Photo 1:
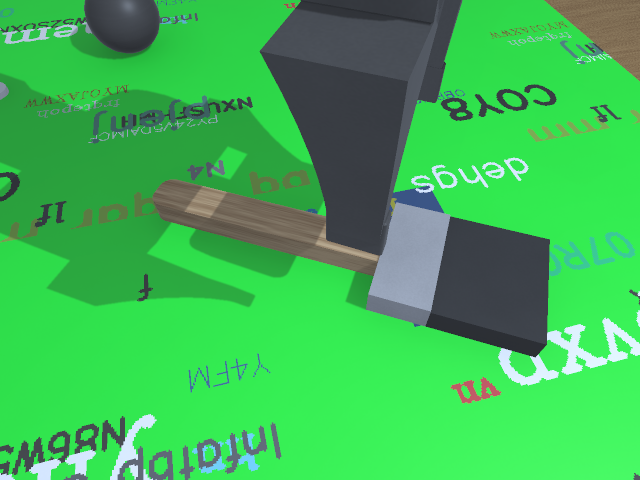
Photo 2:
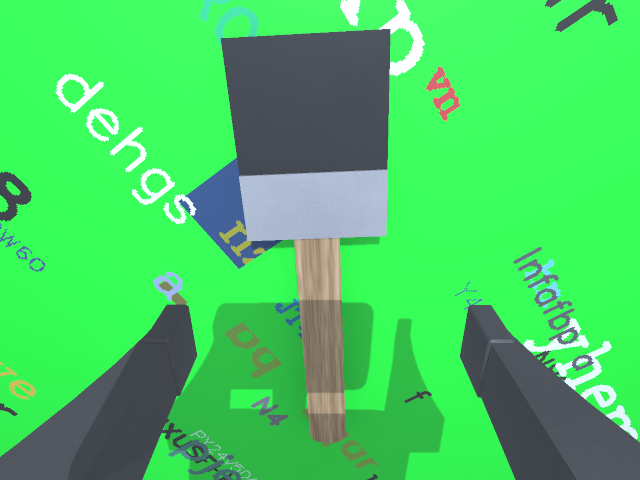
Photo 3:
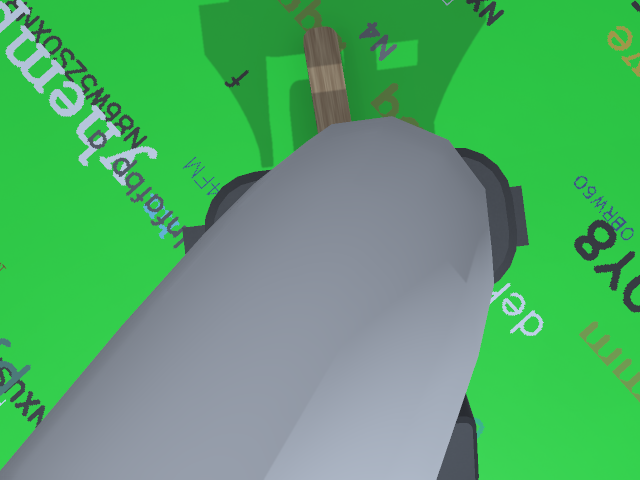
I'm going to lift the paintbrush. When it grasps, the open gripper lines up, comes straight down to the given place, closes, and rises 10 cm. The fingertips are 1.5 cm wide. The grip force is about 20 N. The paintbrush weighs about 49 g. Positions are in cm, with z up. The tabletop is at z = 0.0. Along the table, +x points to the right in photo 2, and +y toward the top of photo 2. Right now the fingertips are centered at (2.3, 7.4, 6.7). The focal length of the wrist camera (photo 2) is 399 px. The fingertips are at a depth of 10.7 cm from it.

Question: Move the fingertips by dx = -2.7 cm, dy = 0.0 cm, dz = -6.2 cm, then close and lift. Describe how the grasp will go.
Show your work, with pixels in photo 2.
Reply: Open fingertips: (175, 235) and (350, 235)
Their height above the table: 0.5 cm
Way in: a finger hits the paintbrush at (366, 224).
Answer: A finger hits the paintbrush on the way in.
